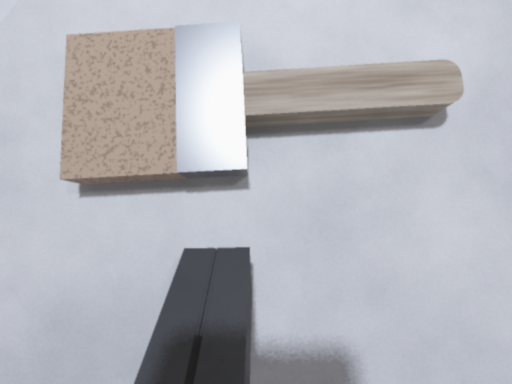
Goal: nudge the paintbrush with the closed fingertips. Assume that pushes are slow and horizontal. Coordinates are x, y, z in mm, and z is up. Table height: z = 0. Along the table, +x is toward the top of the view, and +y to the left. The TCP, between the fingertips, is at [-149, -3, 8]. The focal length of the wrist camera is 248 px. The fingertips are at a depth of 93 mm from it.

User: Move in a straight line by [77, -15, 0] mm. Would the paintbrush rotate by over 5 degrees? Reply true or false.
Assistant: true

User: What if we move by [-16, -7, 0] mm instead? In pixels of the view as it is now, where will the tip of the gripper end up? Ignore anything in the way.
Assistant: [239, 316]
